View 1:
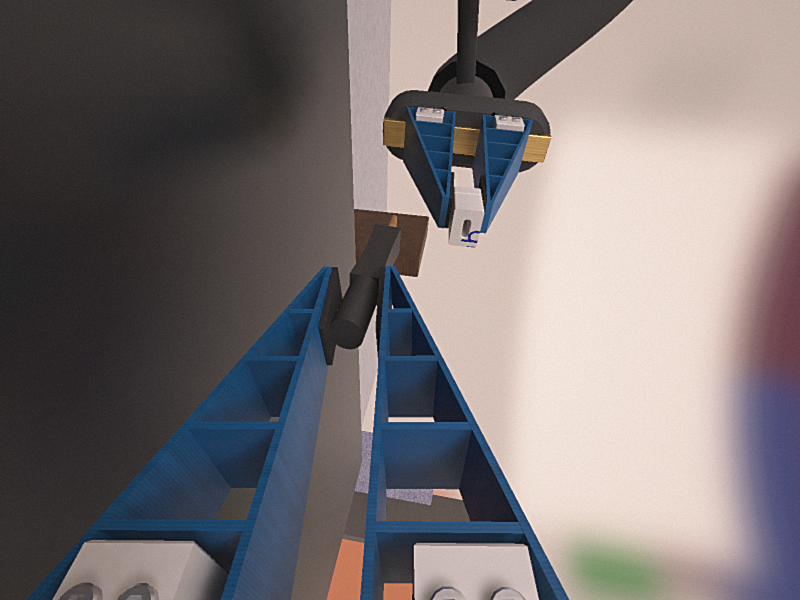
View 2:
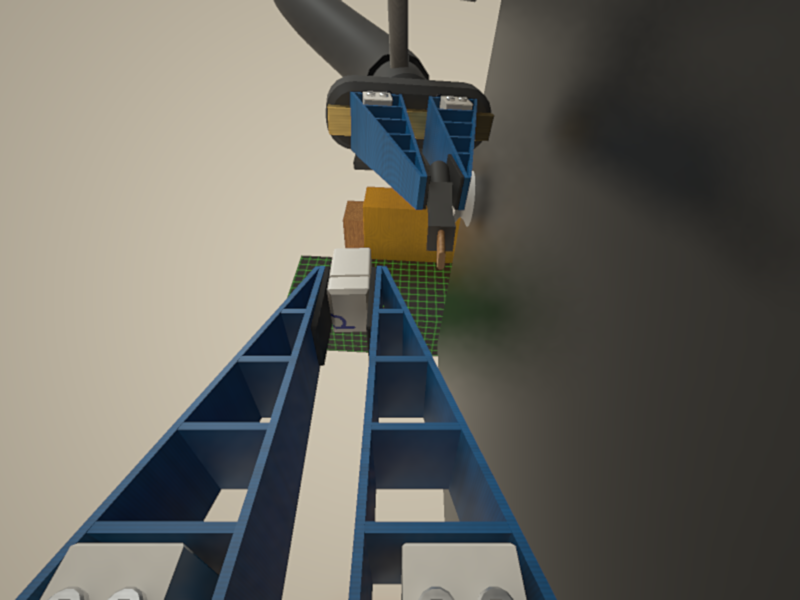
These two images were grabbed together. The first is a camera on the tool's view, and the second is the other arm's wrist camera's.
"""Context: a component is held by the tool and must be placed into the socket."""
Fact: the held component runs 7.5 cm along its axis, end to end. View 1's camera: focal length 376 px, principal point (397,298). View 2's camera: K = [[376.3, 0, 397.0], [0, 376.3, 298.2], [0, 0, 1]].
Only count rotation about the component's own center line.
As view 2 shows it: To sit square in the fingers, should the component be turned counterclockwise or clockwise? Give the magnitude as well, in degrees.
5° clockwise
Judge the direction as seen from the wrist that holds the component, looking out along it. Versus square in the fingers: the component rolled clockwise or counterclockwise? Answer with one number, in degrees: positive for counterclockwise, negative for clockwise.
-5
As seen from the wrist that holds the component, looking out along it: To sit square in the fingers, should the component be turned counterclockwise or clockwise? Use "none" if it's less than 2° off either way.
counterclockwise
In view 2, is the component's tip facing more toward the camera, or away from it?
toward
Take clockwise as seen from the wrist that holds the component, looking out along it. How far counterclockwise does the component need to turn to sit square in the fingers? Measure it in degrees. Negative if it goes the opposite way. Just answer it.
+5
